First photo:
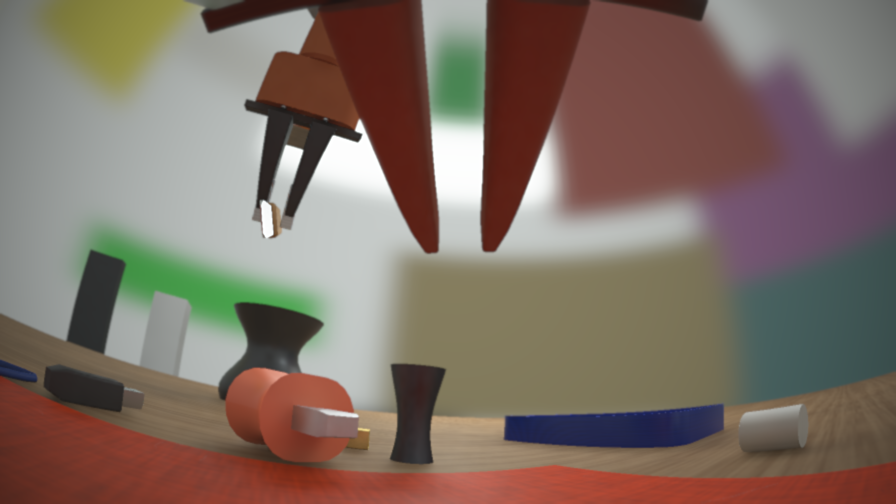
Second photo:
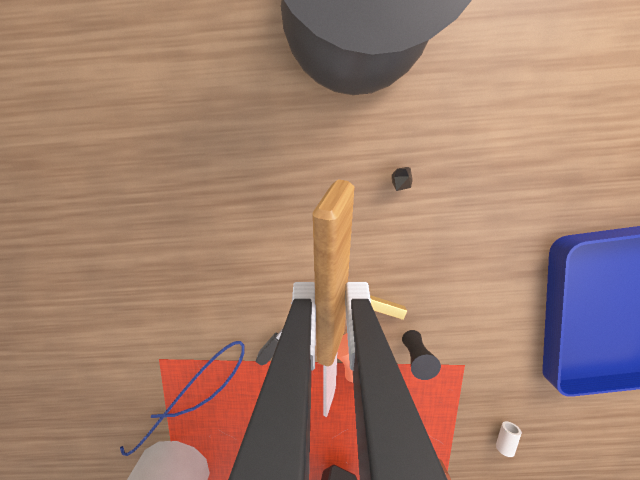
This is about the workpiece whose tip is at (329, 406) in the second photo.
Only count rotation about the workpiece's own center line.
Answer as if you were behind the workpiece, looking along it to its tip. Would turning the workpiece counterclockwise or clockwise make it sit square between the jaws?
counterclockwise
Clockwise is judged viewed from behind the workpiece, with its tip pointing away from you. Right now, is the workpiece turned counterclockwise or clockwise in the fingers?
clockwise
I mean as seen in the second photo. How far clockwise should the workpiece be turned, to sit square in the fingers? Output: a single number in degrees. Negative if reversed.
-20
